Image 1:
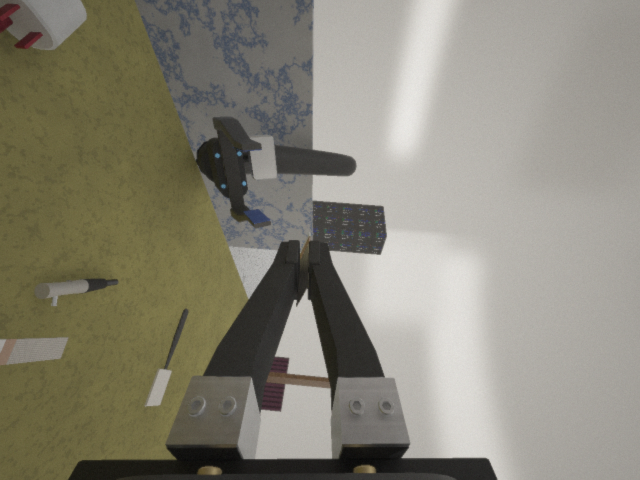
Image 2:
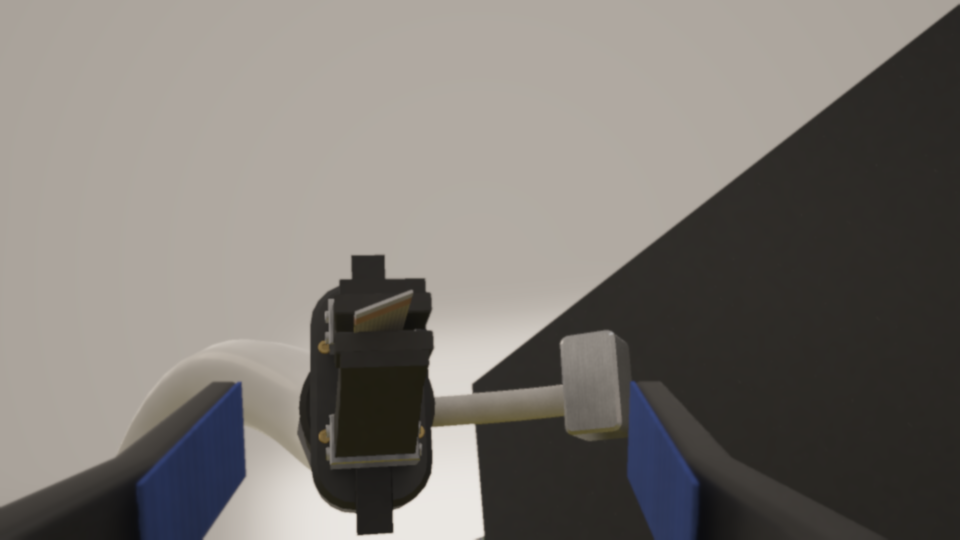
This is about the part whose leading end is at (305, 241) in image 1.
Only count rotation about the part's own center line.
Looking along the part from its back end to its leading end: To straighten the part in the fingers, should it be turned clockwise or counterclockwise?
counterclockwise
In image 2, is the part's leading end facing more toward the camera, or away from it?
toward
